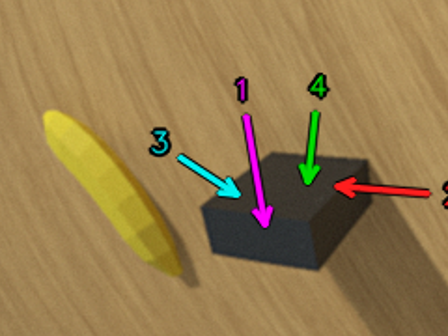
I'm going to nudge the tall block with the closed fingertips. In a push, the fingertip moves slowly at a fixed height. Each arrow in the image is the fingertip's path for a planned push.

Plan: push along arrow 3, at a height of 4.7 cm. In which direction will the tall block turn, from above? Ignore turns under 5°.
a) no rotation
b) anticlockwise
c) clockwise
a
